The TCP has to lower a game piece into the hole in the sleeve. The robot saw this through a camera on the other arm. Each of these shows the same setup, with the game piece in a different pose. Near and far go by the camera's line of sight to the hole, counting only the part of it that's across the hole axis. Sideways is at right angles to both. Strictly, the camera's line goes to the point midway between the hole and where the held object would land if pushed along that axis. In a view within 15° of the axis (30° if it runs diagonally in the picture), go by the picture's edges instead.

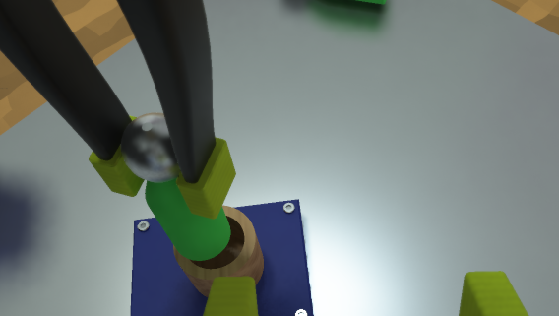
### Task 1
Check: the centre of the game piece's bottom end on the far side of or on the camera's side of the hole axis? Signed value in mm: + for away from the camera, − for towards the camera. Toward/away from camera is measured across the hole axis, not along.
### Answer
4.5

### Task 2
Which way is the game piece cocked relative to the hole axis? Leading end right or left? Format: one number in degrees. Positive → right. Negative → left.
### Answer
-1
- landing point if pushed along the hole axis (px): (203, 236)

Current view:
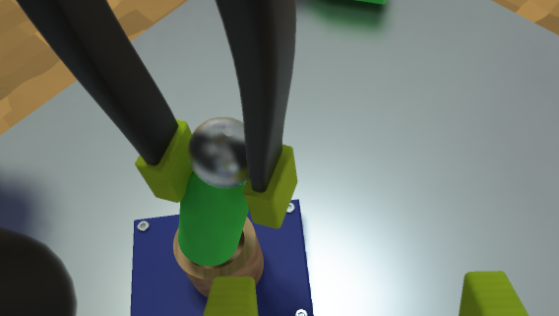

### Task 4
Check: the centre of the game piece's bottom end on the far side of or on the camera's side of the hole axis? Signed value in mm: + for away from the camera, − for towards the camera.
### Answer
-1.8

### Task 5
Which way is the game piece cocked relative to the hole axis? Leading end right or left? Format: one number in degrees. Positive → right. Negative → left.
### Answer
-15
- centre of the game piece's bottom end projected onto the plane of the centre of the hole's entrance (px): (212, 246)

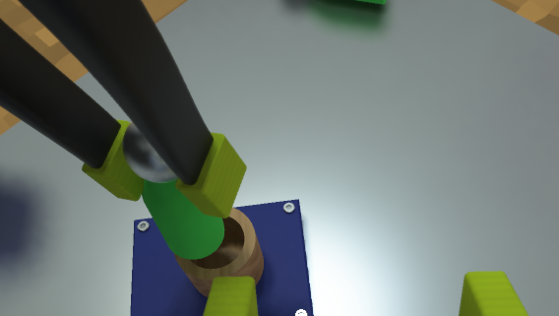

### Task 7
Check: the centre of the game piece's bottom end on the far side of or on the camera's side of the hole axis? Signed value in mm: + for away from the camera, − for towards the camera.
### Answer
4.6

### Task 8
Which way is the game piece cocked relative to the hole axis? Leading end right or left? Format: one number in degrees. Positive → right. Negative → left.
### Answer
-3
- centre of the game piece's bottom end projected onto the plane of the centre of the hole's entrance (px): (198, 238)

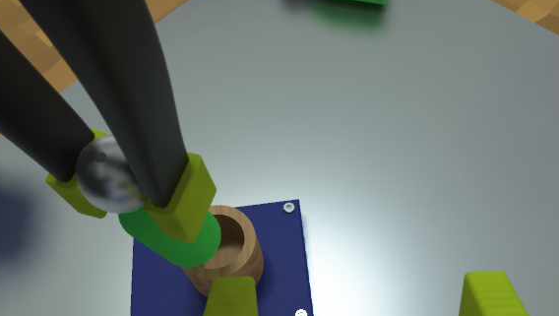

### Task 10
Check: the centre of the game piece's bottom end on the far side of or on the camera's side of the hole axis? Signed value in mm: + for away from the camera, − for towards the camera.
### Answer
-2.7

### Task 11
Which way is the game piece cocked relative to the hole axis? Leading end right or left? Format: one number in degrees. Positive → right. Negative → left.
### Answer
7
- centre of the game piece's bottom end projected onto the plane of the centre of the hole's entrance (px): (200, 254)

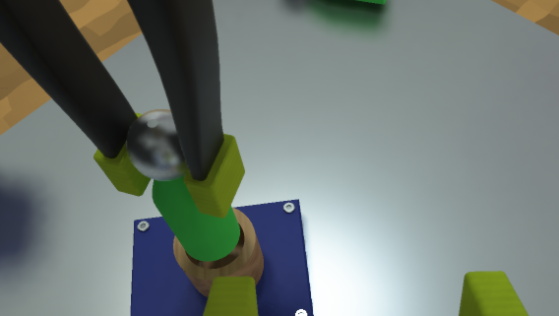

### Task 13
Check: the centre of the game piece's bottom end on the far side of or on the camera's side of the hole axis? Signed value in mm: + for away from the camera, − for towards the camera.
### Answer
0.1

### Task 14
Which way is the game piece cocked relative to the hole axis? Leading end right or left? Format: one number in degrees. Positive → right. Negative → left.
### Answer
0
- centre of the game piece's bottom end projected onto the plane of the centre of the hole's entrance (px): (214, 240)

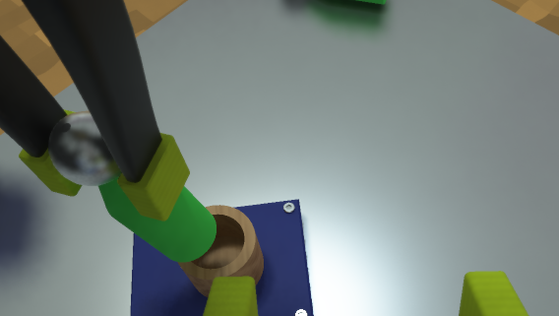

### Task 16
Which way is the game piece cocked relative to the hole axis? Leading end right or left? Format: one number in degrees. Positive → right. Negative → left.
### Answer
11
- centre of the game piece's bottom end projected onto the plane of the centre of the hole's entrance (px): (196, 247)

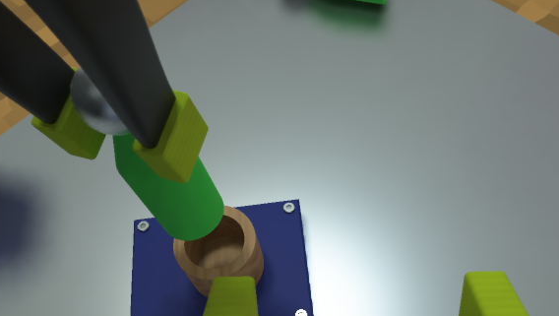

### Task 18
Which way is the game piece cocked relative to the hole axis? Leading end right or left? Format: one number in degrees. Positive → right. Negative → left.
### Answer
4
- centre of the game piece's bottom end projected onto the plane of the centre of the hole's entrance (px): (208, 241)

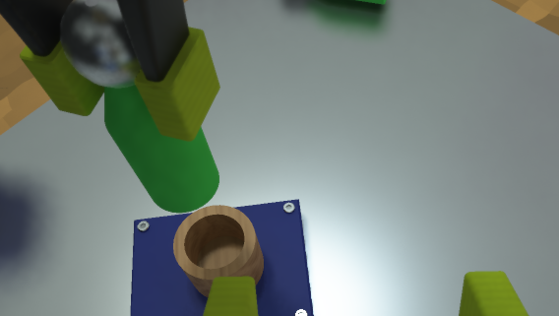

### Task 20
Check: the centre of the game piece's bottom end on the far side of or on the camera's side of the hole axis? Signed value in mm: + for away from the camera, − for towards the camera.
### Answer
0.0

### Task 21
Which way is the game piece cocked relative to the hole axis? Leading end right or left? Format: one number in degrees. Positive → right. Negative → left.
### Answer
0
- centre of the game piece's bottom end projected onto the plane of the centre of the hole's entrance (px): (214, 240)
